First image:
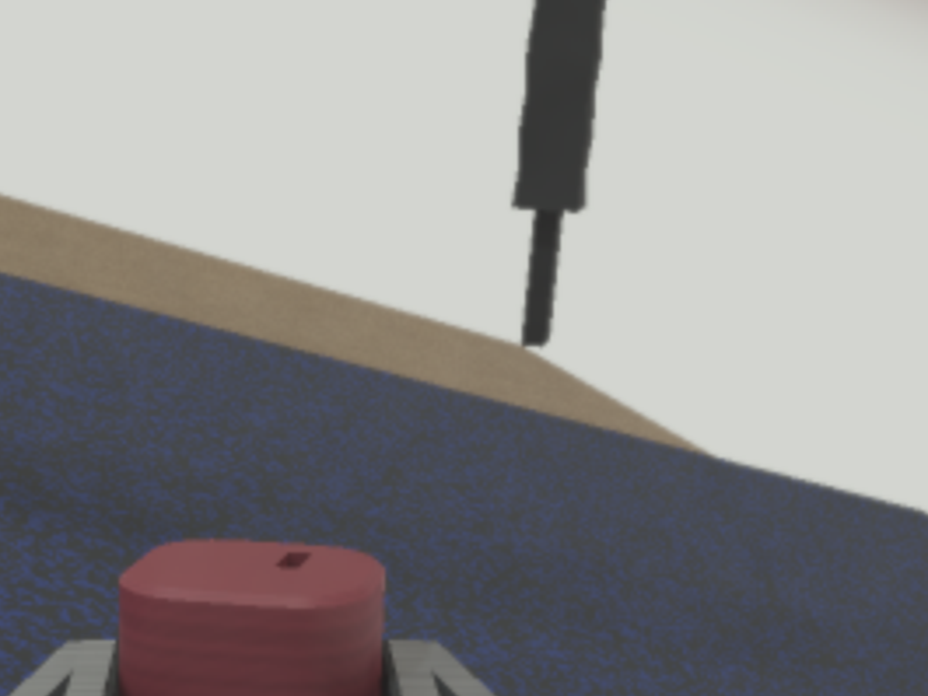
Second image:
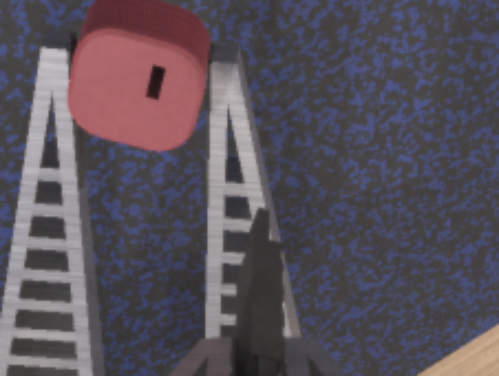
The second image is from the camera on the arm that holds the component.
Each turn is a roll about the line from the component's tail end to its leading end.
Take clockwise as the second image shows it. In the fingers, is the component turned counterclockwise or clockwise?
Clockwise
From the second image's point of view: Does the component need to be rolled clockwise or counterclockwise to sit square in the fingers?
Counterclockwise
